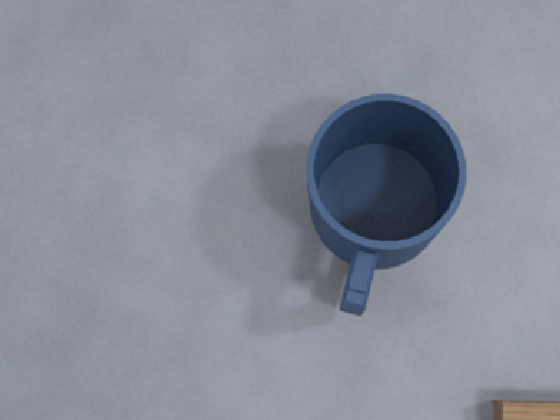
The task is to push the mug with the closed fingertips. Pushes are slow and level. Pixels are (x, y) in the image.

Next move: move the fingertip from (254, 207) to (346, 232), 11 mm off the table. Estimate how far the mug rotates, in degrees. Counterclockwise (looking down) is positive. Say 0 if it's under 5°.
22

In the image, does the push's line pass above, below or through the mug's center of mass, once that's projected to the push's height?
Below it

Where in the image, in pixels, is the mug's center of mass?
(377, 201)

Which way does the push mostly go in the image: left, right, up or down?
right
